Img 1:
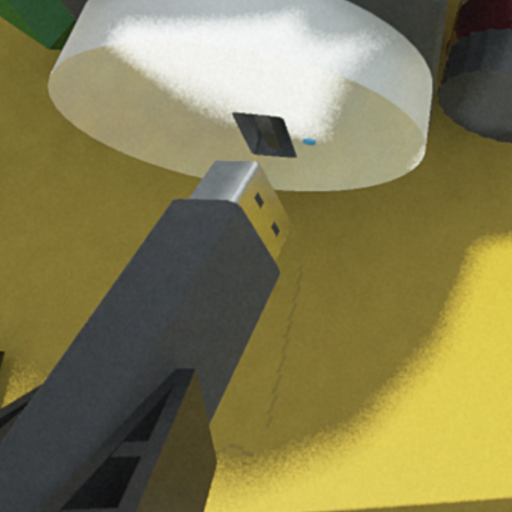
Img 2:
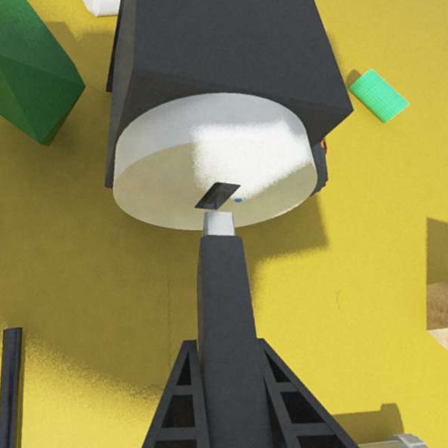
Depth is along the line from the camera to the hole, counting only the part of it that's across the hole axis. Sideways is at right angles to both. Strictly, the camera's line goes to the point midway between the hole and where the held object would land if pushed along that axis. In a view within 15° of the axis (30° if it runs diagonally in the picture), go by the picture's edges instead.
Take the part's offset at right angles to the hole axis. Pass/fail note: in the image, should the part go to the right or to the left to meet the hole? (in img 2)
To the right
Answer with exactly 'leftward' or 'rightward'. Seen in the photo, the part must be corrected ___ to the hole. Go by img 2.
rightward
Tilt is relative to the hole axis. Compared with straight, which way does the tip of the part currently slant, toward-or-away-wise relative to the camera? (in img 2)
Away from the camera
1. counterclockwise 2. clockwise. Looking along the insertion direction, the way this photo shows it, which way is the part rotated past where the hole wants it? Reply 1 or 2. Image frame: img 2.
1
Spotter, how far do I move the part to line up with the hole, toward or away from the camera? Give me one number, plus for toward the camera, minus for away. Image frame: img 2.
+2 mm
